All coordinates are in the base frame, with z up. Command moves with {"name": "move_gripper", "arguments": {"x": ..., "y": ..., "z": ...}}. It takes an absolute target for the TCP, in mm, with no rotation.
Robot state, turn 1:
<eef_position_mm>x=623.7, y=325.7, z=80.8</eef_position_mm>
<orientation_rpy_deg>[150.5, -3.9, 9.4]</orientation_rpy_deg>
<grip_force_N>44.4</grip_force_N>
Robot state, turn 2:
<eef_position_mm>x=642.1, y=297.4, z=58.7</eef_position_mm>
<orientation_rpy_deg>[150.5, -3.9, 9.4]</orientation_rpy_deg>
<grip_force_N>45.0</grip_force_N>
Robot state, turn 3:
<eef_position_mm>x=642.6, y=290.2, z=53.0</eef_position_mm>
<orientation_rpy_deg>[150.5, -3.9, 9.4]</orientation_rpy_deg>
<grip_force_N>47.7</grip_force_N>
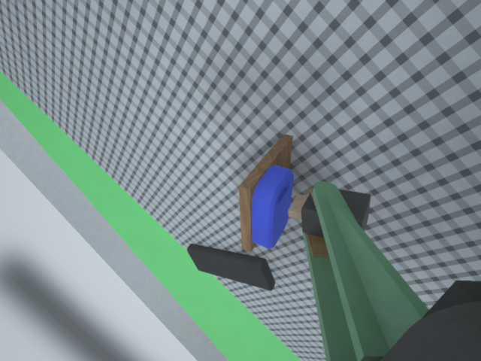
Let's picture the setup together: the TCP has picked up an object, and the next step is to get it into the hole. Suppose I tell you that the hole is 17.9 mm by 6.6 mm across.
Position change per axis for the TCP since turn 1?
x=18.9, y=-35.5, z=-27.8
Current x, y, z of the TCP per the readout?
x=642.6, y=290.2, z=53.0
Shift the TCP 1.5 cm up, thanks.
{"name": "move_gripper", "arguments": {"x": 642.6, "y": 290.2, "z": 68.0}}
